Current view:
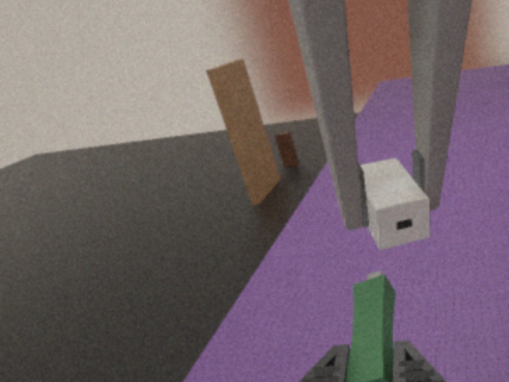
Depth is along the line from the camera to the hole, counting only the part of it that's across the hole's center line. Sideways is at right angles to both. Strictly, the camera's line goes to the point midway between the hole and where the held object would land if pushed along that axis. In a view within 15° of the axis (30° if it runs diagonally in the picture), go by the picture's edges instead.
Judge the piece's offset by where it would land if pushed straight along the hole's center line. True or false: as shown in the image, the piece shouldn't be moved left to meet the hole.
True
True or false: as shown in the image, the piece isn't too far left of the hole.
False
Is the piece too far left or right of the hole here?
left
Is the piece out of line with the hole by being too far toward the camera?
No
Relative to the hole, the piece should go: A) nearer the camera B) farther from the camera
A
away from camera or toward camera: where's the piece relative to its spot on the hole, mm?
away from camera, 9 mm
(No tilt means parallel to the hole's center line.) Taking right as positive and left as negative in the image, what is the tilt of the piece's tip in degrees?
18.3°
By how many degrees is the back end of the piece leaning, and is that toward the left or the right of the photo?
18.3°, toward the left.
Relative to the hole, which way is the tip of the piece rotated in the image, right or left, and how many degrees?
Right, 18.3 degrees
